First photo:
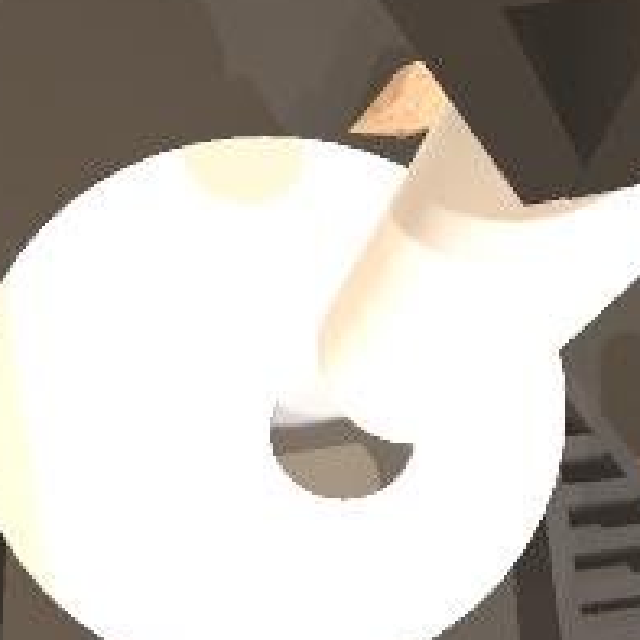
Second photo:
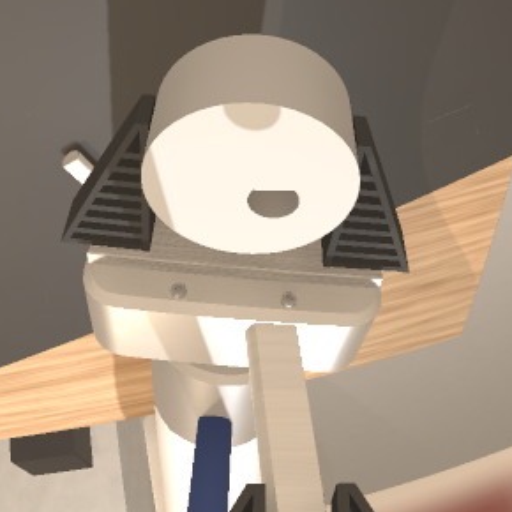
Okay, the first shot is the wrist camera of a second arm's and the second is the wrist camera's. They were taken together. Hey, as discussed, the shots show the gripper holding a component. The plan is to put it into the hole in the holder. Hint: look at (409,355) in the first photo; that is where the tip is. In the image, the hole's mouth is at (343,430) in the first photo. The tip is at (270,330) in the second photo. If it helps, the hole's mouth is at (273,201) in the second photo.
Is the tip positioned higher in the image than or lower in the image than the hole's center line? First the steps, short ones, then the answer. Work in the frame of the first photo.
Tip at (409,355), hole at (343,430)
Gap along the axis ≈ 34.9 mm
Pushed straight in, it lands at (346,473)
Its miss has a component of 43.5 px toward the bottom of the picture
Scale that way ≈ 10.47 px/mm
Offset = 43.5 / 10.47 = 4.2 mm
So: lower
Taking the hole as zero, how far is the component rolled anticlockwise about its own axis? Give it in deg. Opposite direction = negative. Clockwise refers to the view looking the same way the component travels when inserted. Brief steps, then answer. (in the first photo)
Across its tip, its midline runs from (316,339) to (500,368)
Matched to the hole, that would run from (317,367) to (497,341)
So it's rolled about 18° clockwise
So: -18
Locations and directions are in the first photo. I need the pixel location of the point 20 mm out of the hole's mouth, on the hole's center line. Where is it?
(372,365)
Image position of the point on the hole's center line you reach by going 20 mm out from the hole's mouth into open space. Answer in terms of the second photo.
(273,265)
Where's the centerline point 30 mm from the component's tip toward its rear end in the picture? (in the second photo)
(288,457)
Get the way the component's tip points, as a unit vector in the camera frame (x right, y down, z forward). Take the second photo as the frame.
[-0.11, -0.72, 0.69]
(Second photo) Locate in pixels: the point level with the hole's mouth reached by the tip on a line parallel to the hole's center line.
(271,211)
